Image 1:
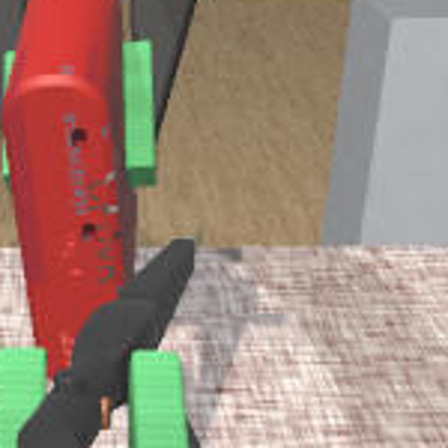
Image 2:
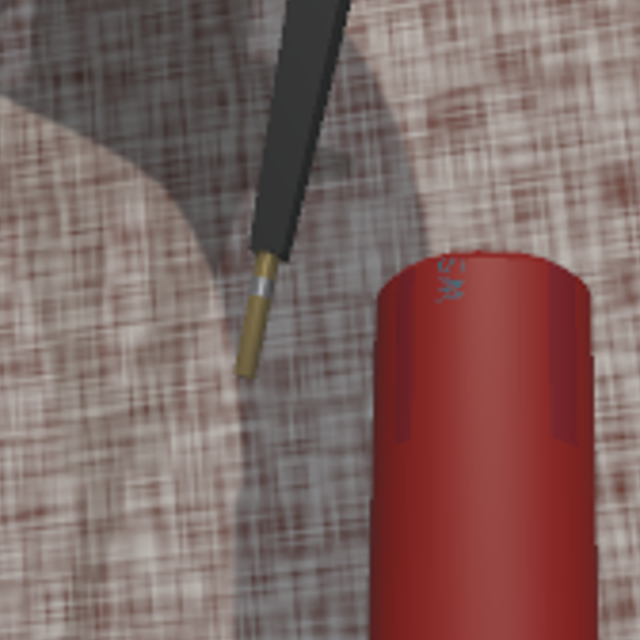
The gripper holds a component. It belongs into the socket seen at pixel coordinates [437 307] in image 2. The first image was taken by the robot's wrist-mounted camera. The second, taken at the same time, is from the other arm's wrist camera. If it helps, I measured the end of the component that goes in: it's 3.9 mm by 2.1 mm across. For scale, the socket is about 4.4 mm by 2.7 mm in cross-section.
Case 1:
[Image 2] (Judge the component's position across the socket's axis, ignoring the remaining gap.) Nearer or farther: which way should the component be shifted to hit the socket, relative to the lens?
Nearer
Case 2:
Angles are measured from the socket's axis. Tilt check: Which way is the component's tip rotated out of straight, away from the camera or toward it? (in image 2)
The tip is rotated 19° away from the camera.
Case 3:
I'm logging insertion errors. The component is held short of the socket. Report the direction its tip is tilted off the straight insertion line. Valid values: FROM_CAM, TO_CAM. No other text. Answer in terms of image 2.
FROM_CAM
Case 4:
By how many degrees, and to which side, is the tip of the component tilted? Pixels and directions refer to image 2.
9° to the left
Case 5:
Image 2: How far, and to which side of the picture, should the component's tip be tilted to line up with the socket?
9° to the right
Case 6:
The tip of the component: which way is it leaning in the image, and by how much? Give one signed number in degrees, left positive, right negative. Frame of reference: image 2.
9°
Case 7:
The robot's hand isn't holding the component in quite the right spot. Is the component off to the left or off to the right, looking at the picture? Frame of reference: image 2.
It's off to the left.
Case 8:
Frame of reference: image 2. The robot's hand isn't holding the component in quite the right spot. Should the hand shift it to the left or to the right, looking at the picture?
It should shift it to the right.
